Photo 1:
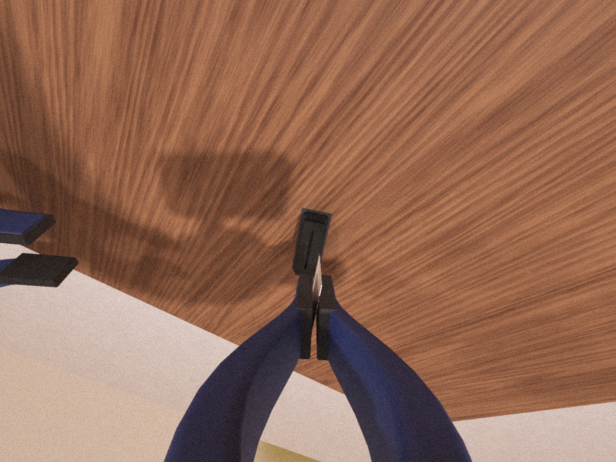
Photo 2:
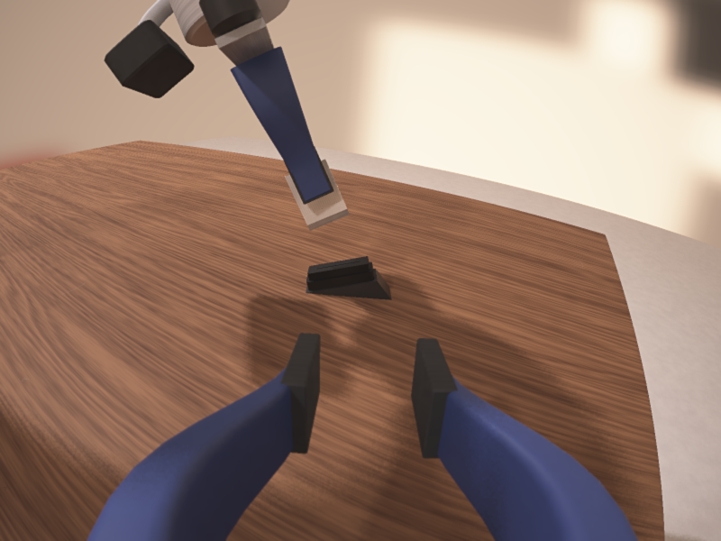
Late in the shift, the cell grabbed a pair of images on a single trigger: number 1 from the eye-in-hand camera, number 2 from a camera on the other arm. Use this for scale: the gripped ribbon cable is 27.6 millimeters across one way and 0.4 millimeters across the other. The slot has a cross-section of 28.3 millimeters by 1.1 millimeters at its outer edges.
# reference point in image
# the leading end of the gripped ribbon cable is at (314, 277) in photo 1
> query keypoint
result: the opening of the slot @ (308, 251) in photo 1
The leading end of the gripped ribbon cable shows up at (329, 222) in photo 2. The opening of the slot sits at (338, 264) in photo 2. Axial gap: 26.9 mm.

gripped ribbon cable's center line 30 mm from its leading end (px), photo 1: (314, 306)
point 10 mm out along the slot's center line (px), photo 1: (306, 259)
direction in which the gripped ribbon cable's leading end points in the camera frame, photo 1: [0.02, -0.23, 0.97]
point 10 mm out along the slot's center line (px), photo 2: (334, 250)
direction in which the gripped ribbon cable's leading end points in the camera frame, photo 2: [0.39, 0.86, 0.33]
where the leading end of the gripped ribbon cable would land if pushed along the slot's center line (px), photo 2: (338, 261)
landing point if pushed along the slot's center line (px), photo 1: (318, 252)
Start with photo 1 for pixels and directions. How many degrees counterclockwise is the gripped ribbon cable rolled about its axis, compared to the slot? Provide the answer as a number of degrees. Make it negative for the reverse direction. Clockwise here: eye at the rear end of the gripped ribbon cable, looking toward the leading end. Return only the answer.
1
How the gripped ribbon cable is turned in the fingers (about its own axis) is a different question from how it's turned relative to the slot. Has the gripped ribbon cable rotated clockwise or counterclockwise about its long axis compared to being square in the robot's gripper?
clockwise
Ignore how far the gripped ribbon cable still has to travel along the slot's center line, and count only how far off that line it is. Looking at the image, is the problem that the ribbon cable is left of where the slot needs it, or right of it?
It's right of it.
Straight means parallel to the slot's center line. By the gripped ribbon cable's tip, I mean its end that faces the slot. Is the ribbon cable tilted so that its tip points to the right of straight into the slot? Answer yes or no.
no
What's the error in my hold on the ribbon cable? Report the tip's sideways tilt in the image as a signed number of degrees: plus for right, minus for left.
-4°
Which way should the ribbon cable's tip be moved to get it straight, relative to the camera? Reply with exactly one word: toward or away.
toward
